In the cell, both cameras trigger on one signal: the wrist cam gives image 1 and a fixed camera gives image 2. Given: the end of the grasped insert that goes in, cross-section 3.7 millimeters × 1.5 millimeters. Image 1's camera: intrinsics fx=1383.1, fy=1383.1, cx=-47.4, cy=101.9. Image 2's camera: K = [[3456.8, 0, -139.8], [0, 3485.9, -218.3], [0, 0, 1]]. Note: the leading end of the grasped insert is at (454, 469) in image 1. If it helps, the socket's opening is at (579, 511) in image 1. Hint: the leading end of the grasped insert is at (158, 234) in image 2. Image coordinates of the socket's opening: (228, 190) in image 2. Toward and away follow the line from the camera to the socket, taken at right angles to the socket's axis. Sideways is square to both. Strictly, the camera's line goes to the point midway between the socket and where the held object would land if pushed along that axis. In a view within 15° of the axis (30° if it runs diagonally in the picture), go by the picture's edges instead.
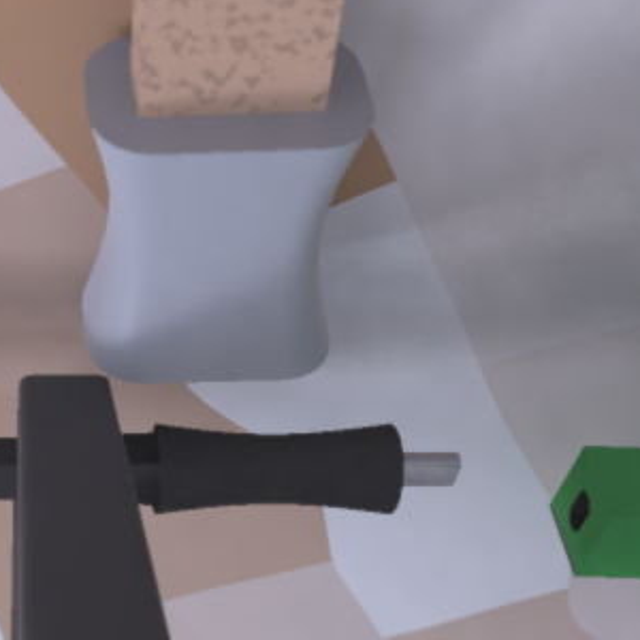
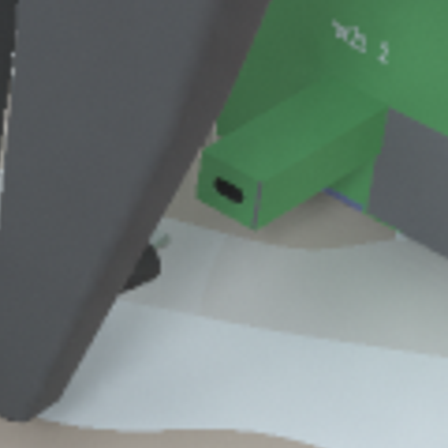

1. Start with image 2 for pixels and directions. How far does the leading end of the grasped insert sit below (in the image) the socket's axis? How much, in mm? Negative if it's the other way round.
0.1
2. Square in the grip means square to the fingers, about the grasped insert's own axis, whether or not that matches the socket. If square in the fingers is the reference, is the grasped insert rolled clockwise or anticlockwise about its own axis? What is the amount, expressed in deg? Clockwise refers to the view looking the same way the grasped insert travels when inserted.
0°
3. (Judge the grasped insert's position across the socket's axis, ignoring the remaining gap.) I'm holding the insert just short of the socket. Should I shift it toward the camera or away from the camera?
I should shift it toward the camera.
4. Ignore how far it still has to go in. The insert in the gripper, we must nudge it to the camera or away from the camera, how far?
To the camera, 3.1 mm.
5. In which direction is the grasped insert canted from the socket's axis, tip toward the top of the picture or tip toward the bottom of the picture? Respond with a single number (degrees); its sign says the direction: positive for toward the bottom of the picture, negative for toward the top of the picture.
-1
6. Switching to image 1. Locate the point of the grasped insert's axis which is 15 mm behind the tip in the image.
(273, 469)
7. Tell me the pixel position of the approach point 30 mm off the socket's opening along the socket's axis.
(217, 499)
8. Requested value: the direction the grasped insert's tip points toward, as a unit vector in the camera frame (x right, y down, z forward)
[1.00, 0.00, 0.00]
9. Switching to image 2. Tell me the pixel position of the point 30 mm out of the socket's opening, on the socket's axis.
(61, 292)
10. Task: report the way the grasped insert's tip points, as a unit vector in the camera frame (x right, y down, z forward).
[0.65, -0.30, 0.70]
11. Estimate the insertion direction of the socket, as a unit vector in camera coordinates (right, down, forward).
[0.68, -0.29, 0.67]
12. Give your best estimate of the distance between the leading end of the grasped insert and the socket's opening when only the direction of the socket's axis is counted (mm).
10.2 mm
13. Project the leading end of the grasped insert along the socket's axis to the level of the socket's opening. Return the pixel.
(213, 200)
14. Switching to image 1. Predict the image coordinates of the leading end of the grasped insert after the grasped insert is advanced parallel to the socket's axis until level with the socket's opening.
(577, 473)
